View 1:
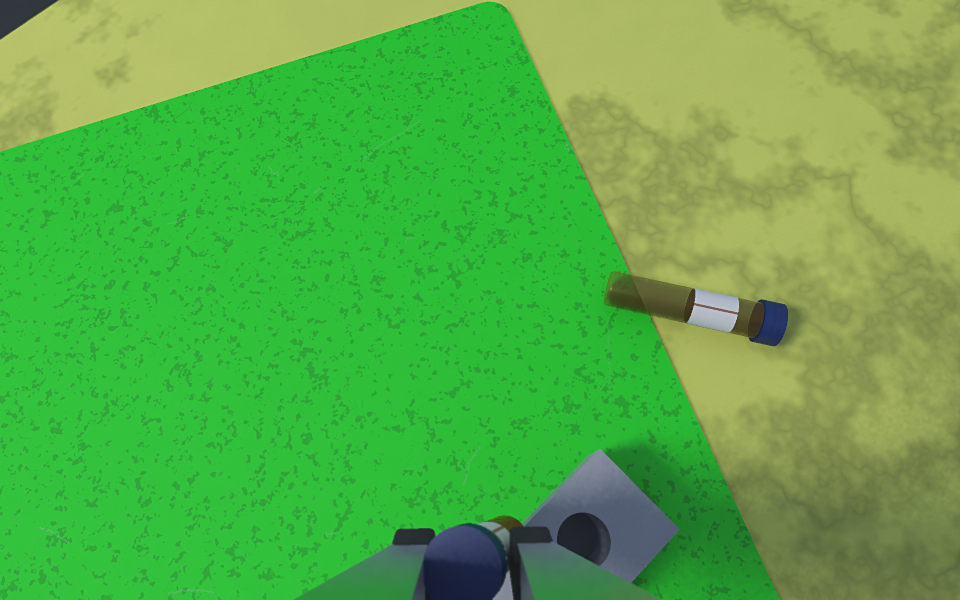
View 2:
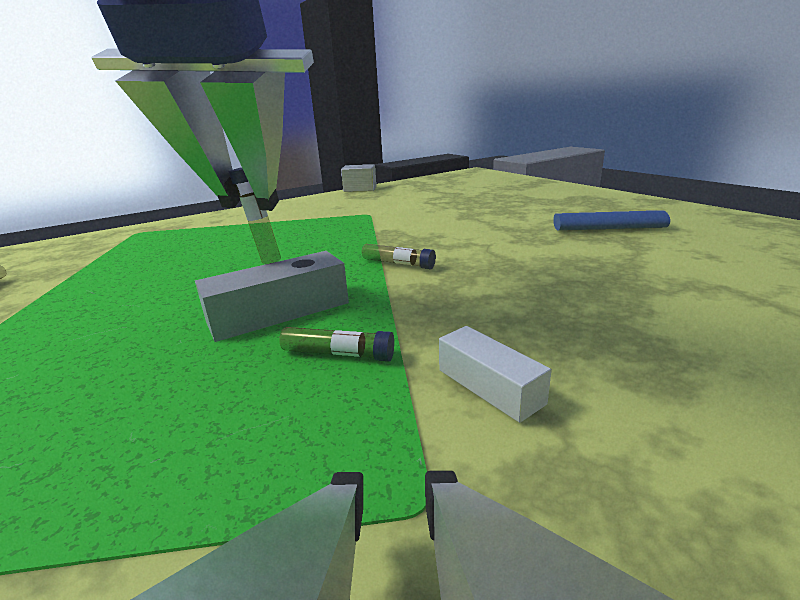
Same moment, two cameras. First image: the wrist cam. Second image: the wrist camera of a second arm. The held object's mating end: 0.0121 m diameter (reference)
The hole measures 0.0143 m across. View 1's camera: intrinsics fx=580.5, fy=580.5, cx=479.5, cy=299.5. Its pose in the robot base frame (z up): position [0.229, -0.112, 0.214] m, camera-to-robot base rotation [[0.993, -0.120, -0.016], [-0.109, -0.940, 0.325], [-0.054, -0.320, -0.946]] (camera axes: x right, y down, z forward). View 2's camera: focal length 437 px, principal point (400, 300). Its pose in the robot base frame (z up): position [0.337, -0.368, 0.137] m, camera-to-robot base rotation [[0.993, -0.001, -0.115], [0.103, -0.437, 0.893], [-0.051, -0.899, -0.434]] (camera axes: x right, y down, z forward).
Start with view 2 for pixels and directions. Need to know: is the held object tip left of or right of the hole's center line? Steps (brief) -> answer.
Leading end at (271, 260), hole at (303, 263)
Gap along the axis ≈ 0.9 mm
Pushed straight in, it lands at (272, 262)
Its miss has a component of 30.3 px left
Scale that way ≈ 1.66 px/mm
Offset = 30.3 / 1.66 = 18.3 mm
Answer: left

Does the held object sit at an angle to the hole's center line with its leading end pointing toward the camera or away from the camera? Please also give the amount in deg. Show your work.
If it were straight, the held object would be seen about 71° from end-on
It's seen about 74° from end-on
Its rear end leans 74 - 71 = 3° away from the camera, so its leading end points toward the camera
Answer: toward, 3°

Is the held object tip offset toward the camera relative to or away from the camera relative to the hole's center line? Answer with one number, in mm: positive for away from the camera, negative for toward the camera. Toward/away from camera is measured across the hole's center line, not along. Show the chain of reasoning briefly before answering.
Leading end at (271, 260), hole at (303, 263)
Gap along the axis ≈ 0.9 mm
Pushed straight in, it lands at (272, 262)
Its miss has a component of 5.7 px away from the camera
Scale that way ≈ 0.54 px/mm
Offset = 5.7 / 0.54 = 10.6 mm
Answer: 10.6

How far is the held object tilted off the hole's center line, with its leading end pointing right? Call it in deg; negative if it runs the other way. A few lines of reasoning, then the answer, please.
Leading end at (271, 260)
50 mm back along its center line: (245, 180)
If it were straight, that would be at (256, 179)
The difference has a component of 11.2 px left
At about 1.82 px/mm, that's 11.2 / 1.82 = 6.2 mm
Its rear end leans asin(6.2 / 50) = 7° that way, so its leading end points right
Answer: 7

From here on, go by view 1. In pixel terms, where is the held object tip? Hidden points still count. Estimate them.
(505, 538)

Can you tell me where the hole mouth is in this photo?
(583, 540)

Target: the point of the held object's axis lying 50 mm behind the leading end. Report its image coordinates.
(468, 564)

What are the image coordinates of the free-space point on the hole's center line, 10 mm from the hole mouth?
(588, 543)

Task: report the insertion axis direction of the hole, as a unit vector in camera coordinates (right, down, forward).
[0.05, 0.32, 0.95]

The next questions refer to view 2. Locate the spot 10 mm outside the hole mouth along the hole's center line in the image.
(300, 247)

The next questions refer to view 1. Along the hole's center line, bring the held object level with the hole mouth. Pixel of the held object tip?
(505, 538)

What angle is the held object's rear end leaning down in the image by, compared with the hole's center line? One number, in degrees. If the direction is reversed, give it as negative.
1

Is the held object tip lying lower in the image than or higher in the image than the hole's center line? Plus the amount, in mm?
higher, 0.4 mm

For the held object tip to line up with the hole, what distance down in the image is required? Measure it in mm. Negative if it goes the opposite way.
0.4
